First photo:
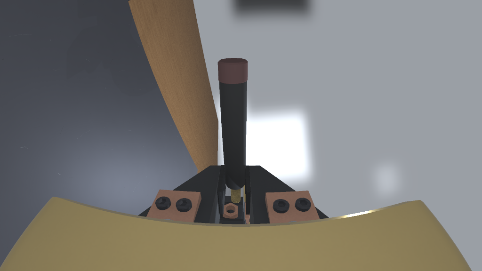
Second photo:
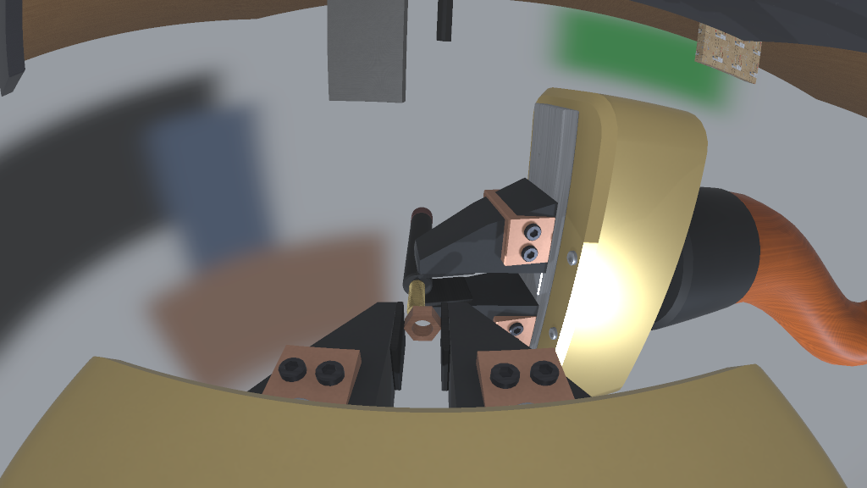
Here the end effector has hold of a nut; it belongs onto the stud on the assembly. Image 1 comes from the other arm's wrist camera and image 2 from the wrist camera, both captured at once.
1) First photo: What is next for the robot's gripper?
Tilt the nut's back end 2.7° to the right, pivoting on its leading end. Shift the nut 3.7 mm to the right and 2.4 mm further from the camera. Then push it straight on.
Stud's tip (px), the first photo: [235, 199]
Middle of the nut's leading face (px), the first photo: [230, 209]
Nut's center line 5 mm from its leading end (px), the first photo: [230, 213]
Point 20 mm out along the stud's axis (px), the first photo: [236, 216]
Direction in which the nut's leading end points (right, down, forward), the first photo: [0.05, -0.83, -0.56]
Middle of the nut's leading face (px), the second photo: [422, 318]
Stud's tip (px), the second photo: [415, 312]
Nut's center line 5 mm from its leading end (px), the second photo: [422, 328]
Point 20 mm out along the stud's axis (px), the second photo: [412, 356]
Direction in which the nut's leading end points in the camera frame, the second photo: [0.00, -0.42, 0.91]
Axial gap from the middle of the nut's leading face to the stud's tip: 6.9 mm
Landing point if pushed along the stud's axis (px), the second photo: [423, 304]
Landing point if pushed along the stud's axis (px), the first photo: [230, 202]
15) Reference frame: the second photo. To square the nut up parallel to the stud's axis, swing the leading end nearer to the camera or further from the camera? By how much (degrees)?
Nearer, 2.7°
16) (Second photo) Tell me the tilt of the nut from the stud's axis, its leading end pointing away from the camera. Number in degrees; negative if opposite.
2.7
